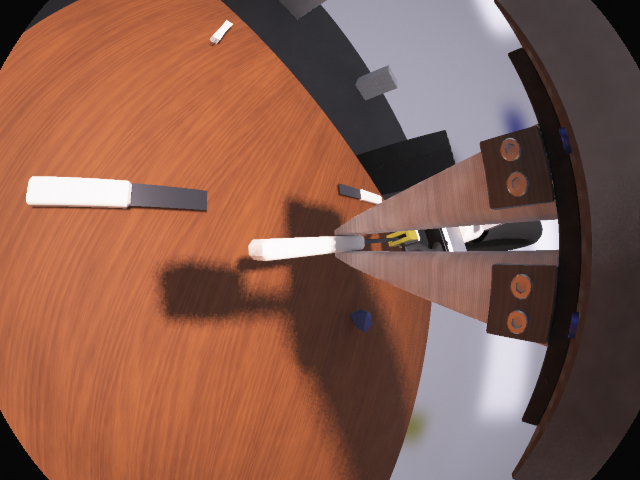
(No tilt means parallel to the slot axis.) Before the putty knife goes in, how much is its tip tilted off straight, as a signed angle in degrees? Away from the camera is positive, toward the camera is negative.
-6°

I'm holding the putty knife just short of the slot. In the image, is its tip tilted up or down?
Up

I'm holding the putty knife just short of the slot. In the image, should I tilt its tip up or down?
Down

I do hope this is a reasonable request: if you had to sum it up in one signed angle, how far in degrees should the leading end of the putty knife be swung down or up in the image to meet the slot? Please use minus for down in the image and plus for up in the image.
-3°

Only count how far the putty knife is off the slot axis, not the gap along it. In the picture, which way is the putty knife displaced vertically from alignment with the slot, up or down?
Down

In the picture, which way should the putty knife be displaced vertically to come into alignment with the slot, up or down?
Up

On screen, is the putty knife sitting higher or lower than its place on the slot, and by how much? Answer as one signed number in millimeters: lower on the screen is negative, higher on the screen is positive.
-1.8 mm

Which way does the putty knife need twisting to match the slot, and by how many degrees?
Counterclockwise, 17°

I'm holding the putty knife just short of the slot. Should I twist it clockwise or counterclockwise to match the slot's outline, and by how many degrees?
Counterclockwise, 17 degrees.

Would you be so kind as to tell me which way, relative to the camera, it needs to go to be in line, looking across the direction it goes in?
Away from the camera

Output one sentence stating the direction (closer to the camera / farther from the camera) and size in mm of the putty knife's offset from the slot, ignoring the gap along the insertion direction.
The putty knife is 1.6 mm closer to the camera.

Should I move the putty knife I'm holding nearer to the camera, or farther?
I should move it farther.
